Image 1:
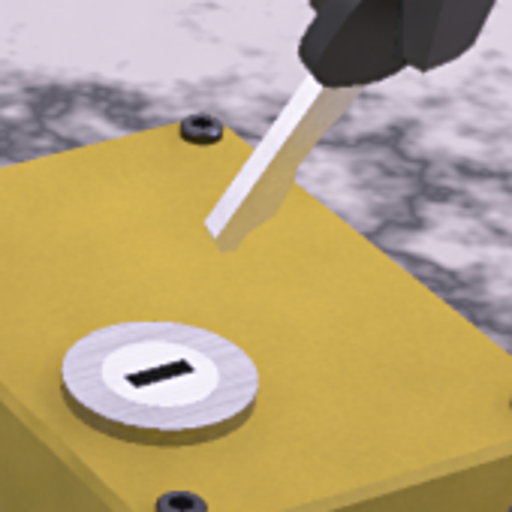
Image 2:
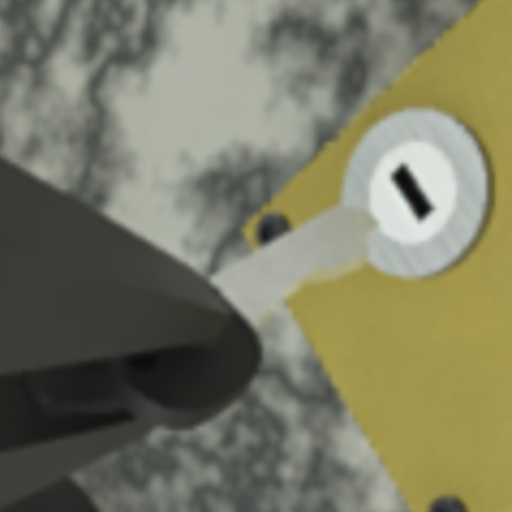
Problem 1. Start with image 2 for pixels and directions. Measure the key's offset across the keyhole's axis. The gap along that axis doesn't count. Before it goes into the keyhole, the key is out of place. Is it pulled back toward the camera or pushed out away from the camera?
Pulled back

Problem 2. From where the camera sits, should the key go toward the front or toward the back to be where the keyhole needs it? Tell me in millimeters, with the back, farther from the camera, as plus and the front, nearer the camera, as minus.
+5 mm

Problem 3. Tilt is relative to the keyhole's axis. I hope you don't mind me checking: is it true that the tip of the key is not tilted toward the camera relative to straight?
No

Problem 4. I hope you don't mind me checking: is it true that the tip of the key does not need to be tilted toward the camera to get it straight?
Yes

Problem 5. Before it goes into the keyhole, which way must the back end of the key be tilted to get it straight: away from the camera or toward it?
The back end must be tilted 2° toward the camera.

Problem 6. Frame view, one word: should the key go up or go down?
up

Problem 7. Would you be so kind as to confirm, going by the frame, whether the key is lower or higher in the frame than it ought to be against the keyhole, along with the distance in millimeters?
Lower, 5 mm

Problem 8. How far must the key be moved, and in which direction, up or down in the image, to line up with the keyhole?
5 mm up

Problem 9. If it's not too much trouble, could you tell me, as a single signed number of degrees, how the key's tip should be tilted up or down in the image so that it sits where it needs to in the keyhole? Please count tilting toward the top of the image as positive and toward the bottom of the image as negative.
-25°

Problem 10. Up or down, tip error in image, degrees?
Up 25°
